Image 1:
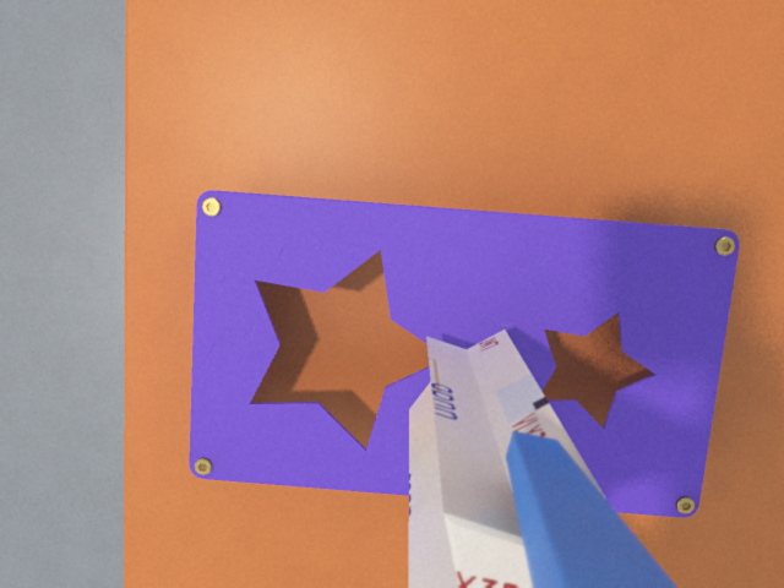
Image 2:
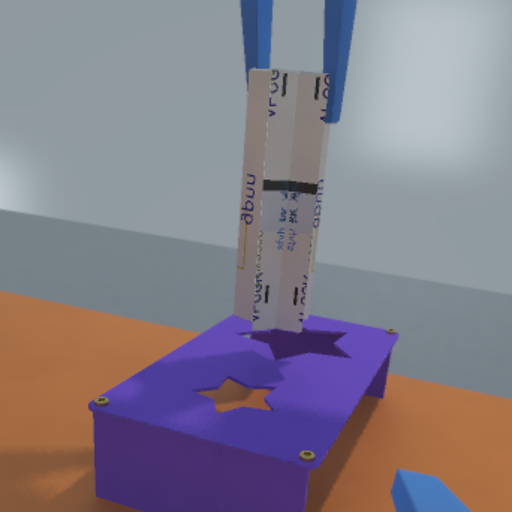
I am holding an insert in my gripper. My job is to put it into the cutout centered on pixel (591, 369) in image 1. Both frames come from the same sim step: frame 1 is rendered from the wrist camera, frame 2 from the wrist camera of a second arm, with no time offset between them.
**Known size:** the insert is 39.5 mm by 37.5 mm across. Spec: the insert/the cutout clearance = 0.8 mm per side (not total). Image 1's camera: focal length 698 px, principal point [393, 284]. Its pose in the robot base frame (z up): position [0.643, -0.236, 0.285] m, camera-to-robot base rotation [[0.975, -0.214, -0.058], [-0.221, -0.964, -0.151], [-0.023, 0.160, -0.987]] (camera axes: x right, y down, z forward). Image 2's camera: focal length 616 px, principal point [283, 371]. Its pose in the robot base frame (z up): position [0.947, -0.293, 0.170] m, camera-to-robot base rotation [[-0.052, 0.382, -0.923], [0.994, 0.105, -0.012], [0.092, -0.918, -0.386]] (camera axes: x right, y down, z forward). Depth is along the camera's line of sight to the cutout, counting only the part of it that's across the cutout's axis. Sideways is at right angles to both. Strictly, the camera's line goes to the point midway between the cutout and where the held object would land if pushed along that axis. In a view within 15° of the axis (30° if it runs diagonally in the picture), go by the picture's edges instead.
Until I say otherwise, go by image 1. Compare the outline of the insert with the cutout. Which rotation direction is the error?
Clockwise

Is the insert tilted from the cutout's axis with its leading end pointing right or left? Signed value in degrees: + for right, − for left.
0.0

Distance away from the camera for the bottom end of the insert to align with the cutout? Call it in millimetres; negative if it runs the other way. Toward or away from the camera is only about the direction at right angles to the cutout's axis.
24.6

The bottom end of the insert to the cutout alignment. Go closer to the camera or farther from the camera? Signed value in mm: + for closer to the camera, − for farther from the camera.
-24.6

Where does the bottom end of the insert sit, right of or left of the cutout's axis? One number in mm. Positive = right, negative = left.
-36.8
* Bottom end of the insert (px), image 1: [469, 383]
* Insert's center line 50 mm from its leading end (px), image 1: [486, 445]
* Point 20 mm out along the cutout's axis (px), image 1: [607, 387]
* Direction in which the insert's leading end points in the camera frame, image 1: [0.02, -0.16, 0.99]
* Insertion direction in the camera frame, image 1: [0.02, -0.16, 0.99]
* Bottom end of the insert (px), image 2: [272, 322]
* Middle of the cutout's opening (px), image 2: [237, 394]
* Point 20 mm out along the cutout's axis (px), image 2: [240, 354]
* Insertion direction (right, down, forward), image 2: [-0.09, 0.92, 0.39]
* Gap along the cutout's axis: 22.6 mm
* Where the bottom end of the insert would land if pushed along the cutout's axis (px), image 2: [269, 363]
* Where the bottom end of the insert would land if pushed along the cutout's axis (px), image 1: [464, 364]

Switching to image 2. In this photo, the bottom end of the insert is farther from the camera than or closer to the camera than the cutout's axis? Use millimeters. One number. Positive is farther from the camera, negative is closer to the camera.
42.0

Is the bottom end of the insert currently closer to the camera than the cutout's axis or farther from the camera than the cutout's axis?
Farther
